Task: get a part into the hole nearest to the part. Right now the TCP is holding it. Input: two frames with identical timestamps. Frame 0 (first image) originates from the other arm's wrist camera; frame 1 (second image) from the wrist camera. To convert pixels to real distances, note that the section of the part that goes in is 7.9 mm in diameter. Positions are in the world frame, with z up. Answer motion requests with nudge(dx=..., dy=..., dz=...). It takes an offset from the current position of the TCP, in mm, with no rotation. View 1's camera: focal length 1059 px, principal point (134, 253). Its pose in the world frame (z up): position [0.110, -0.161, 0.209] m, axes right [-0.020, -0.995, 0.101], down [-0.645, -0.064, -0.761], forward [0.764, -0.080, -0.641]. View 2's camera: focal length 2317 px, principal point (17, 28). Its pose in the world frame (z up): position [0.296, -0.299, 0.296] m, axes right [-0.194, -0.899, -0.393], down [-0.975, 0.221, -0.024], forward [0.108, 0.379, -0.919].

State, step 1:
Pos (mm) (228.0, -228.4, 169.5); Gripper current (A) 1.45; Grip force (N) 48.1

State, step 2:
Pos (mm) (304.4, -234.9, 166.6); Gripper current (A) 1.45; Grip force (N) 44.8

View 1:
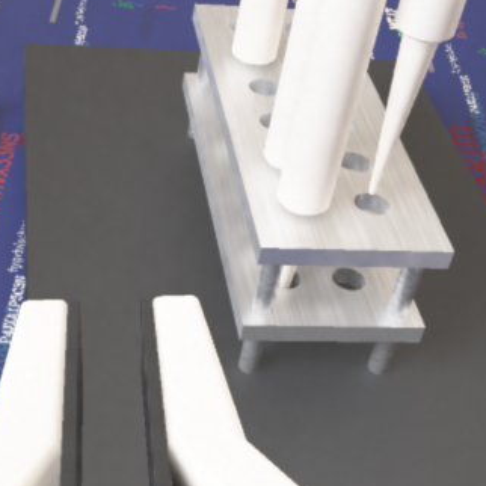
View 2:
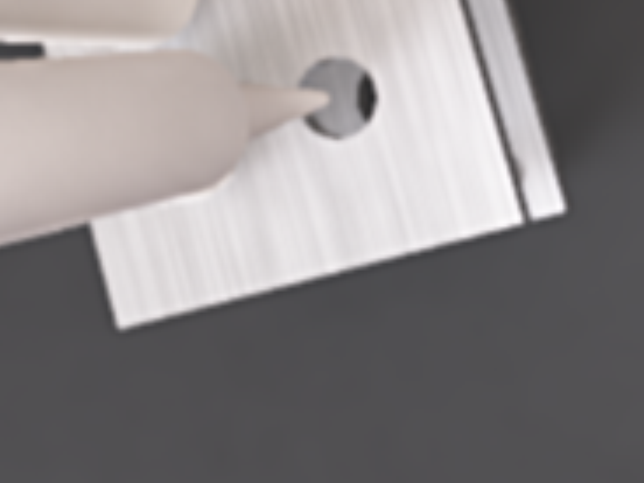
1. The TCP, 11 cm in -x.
nudge(dx=-110.0, dy=0.0, dz=0.0)

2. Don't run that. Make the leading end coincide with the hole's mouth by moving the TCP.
nudge(dx=-0.1, dy=-0.7, dz=-3.3)
